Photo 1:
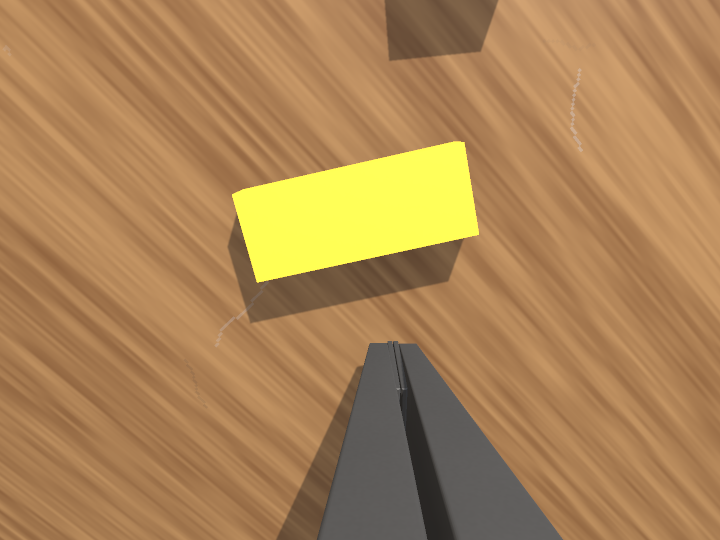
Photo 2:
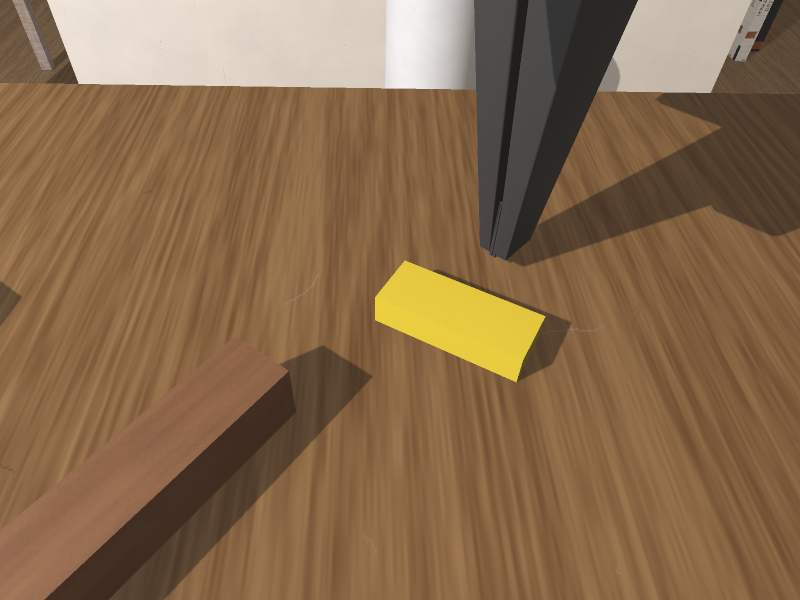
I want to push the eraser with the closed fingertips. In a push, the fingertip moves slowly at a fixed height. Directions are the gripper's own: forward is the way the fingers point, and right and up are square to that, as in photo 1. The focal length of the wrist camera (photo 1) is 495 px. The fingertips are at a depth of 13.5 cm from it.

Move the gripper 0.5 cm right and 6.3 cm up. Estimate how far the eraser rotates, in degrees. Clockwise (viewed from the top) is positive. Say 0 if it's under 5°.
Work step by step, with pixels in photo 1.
The push goes from (391, 370) to (421, 131).
In photo 1, it goes mostly up.
The center of mass is at (356, 211).
The push's line passes right of the center of mass.
Pushing up, right of the center of mass, turns it counterclockwise.
Answer: -52

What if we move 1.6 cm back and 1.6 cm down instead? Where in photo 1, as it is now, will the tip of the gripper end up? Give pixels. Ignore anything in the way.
(393, 458)

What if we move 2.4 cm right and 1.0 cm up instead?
(480, 338)

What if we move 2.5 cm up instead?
(394, 280)
